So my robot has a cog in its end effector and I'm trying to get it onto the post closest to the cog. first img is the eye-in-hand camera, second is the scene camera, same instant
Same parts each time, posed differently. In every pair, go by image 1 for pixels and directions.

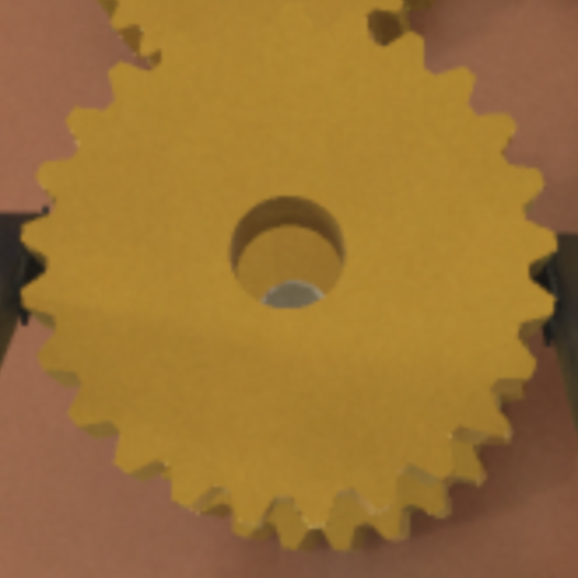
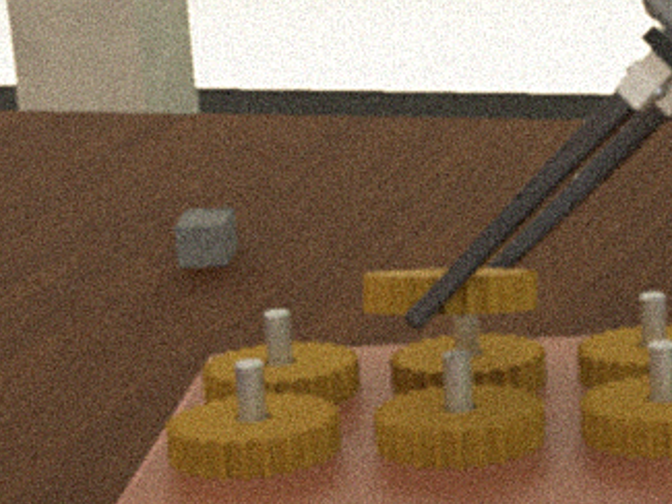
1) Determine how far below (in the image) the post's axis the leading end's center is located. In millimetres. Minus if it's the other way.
-1.5
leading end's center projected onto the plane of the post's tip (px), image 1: [311, 303]
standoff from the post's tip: 14.3 mm

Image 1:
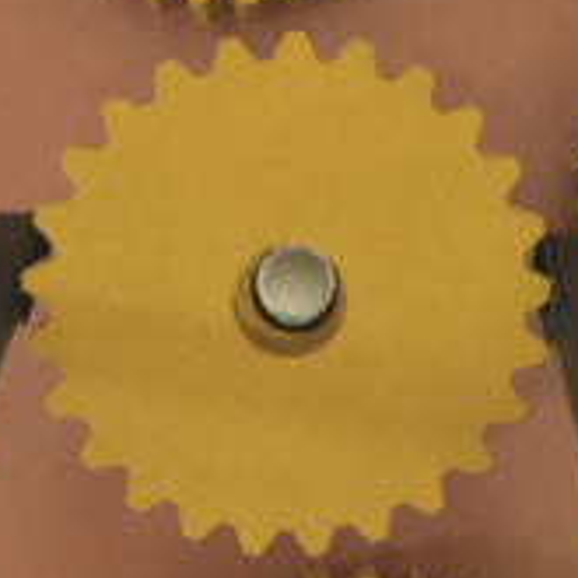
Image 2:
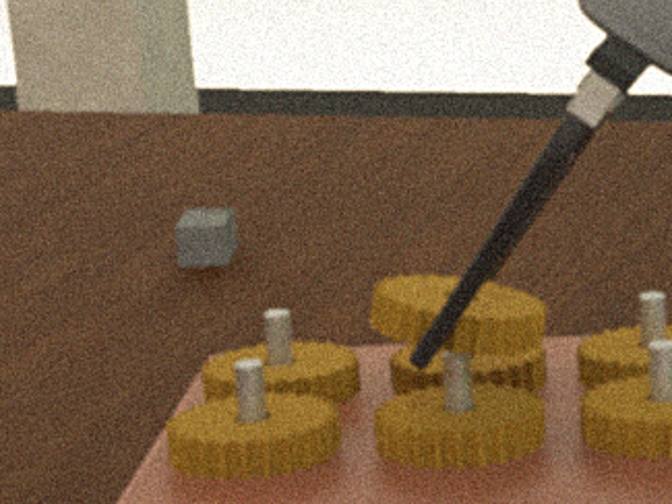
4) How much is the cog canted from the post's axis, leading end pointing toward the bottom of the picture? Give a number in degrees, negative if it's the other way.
-10
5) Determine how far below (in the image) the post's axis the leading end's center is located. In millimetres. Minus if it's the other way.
0.8
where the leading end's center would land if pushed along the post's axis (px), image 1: [285, 288]
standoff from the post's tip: 7.5 mm
